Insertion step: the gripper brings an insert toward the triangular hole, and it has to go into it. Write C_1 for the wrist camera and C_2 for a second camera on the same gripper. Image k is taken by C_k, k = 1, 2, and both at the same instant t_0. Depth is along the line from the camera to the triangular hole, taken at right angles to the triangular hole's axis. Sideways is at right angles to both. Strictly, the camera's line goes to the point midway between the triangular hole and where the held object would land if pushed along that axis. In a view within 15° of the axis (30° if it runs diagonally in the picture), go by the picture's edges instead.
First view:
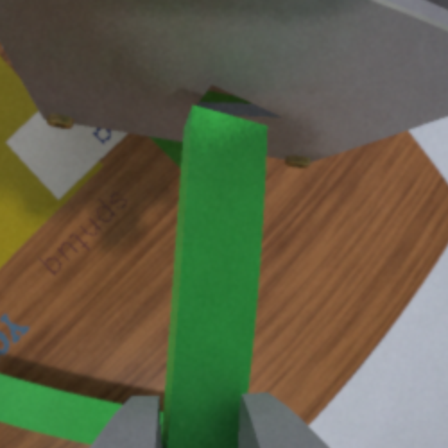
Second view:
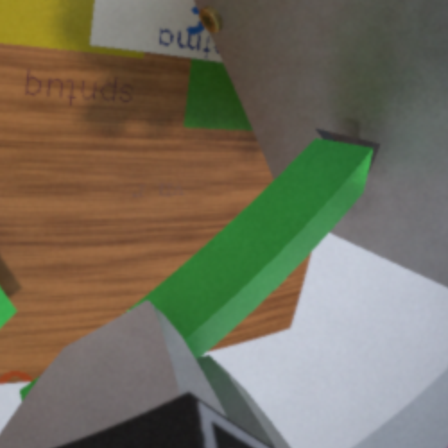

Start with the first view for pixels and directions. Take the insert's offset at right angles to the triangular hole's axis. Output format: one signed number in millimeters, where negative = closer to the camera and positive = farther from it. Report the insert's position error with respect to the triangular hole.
-4.3
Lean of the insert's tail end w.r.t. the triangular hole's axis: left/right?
right
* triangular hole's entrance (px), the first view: (228, 106)
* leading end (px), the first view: (214, 120)
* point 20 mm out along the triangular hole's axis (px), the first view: (215, 214)
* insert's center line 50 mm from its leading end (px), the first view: (194, 404)
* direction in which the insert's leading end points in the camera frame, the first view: [0.07, -0.99, 0.12]
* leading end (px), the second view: (350, 160)
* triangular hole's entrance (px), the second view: (351, 155)
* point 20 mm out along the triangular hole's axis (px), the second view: (292, 214)
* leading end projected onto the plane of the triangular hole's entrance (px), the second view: (361, 148)
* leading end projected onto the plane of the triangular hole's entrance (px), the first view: (217, 97)
